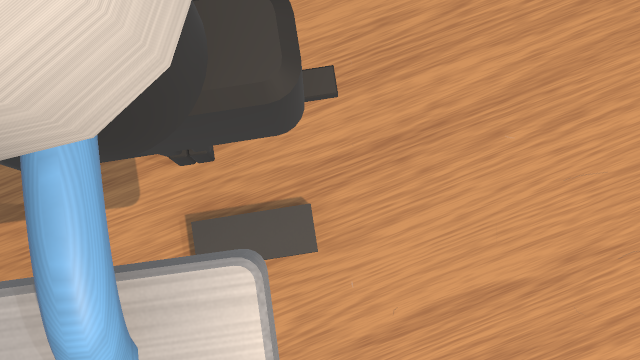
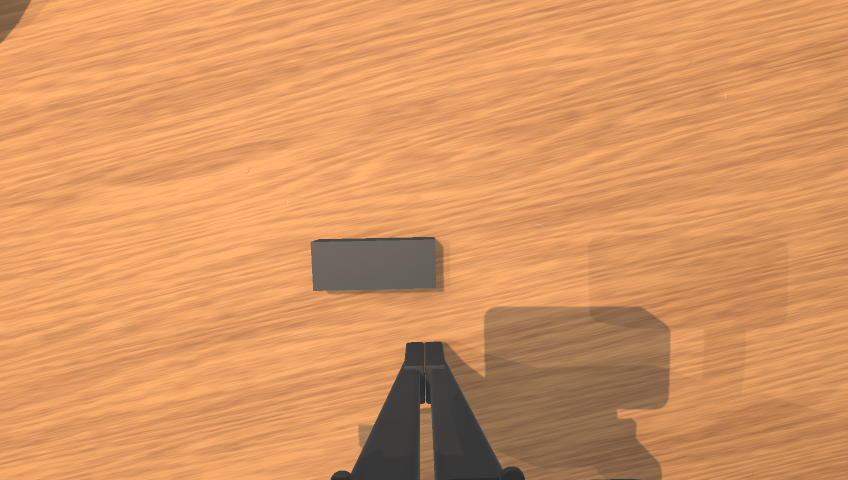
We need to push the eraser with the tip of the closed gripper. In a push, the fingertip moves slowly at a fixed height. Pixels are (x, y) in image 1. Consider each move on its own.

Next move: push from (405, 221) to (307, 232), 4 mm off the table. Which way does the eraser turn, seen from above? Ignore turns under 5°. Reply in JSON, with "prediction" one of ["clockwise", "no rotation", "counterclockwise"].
{"prediction": "no rotation"}

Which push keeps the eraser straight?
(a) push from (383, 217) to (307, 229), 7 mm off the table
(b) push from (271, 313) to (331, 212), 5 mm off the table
(a)

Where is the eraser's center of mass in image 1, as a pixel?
(255, 237)

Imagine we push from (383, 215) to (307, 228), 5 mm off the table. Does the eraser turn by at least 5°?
No.

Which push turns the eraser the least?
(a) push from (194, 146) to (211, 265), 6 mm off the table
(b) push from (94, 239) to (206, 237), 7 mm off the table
(b)

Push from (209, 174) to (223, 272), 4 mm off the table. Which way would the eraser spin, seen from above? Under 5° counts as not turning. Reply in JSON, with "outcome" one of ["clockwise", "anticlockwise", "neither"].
{"outcome": "anticlockwise"}

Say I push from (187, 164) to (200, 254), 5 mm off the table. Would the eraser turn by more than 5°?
Yes

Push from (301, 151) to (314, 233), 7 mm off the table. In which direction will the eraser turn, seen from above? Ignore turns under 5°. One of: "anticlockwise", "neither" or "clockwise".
clockwise

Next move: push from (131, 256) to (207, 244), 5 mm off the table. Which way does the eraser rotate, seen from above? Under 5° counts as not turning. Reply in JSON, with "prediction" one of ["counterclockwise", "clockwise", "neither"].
{"prediction": "neither"}

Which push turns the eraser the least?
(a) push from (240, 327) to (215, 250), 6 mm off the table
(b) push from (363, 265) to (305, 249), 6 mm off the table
(b)
